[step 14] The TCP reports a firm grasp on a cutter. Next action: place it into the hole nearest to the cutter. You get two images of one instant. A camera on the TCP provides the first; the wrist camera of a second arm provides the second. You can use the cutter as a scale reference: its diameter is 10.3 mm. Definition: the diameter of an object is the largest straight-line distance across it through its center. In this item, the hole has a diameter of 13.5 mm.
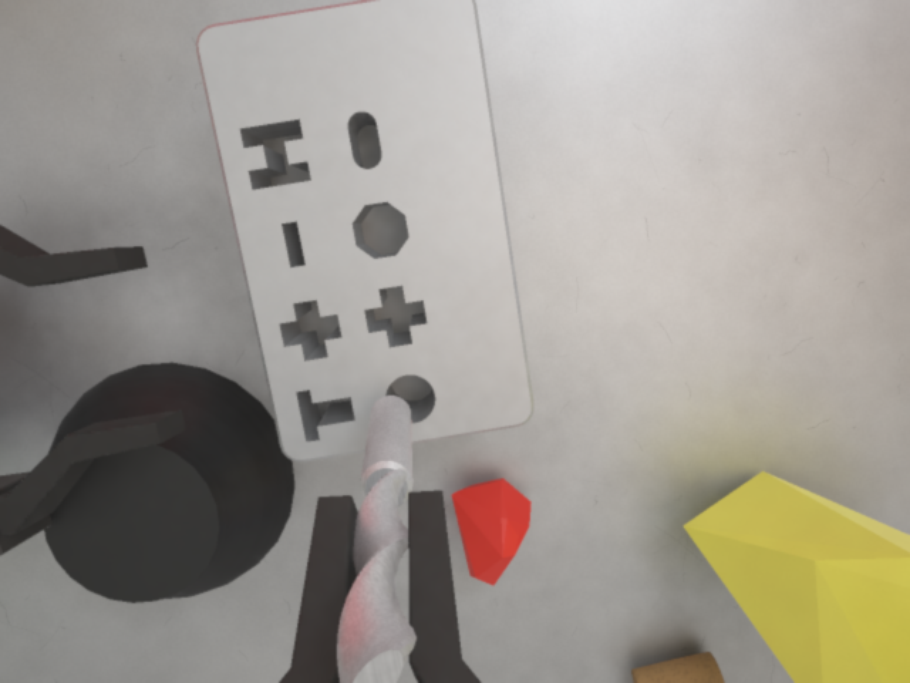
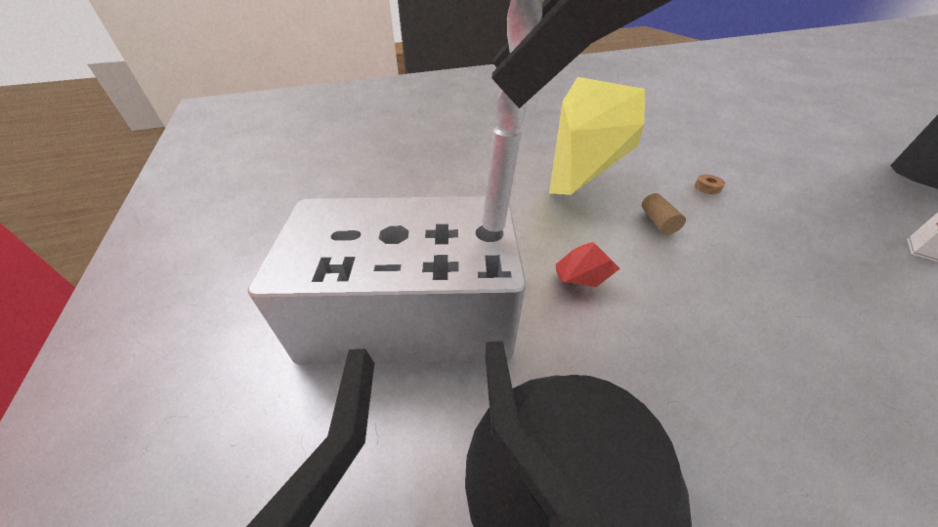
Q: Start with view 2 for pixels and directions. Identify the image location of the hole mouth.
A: [489, 233]

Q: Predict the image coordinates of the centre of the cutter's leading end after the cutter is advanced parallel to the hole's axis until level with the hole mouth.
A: [492, 239]

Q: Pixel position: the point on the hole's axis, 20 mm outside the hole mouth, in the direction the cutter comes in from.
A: [491, 196]

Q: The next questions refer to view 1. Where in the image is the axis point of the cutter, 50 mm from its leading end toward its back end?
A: [385, 502]

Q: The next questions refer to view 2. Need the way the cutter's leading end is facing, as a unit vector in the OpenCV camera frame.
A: [-0.06, 0.73, 0.68]

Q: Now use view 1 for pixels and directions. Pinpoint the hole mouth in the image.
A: [410, 399]

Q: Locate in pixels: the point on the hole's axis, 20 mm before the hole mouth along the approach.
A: [408, 420]

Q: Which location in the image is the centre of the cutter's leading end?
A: [390, 413]

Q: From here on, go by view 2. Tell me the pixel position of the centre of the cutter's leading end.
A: [493, 226]

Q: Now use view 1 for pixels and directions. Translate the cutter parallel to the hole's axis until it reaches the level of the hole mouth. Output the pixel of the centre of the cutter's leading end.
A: [392, 405]

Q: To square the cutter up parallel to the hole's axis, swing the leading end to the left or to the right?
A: Right

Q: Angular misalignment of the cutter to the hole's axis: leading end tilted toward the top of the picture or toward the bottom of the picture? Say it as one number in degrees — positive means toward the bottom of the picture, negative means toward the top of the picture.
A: -4

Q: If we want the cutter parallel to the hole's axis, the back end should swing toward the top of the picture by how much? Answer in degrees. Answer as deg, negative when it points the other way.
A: +4

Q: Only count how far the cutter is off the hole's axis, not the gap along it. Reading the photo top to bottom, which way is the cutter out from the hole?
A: Toward the bottom

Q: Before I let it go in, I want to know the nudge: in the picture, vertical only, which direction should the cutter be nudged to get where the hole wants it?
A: Up

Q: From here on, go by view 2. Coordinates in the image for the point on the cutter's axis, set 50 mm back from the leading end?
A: [510, 110]
